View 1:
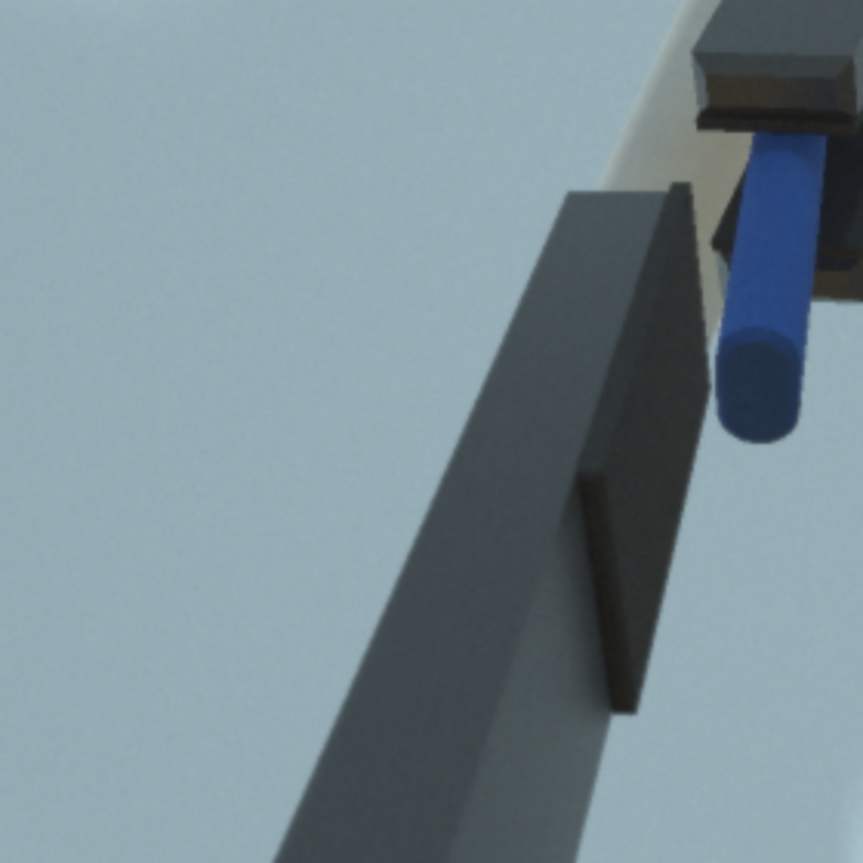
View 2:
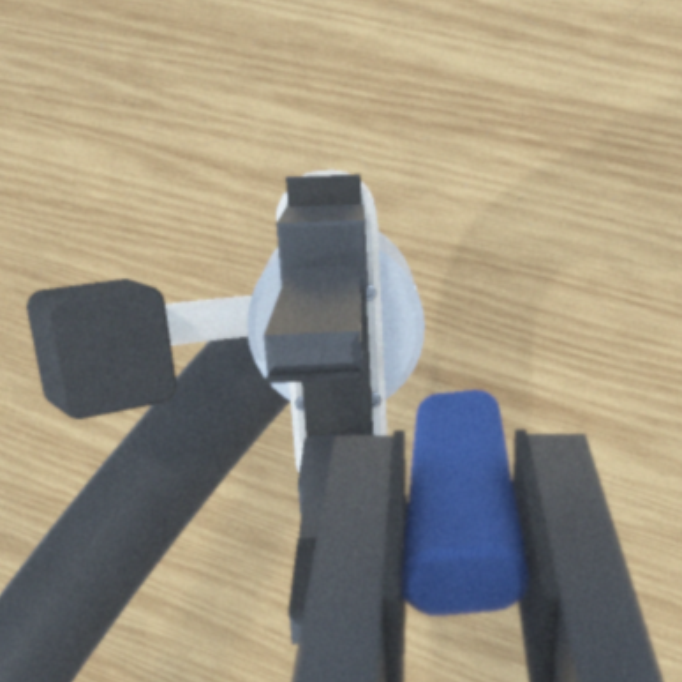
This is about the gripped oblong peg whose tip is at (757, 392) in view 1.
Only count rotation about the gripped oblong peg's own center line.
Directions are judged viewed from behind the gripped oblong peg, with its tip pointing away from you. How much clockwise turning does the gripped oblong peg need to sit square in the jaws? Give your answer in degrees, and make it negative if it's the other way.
5.2
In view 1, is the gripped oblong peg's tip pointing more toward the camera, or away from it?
toward
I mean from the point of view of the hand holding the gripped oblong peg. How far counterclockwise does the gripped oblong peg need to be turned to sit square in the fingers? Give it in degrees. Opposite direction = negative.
-5.2
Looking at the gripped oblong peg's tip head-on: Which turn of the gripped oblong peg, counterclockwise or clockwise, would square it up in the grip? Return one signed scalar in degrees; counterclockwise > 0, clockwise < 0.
5.2
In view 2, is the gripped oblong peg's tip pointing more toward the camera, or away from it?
away
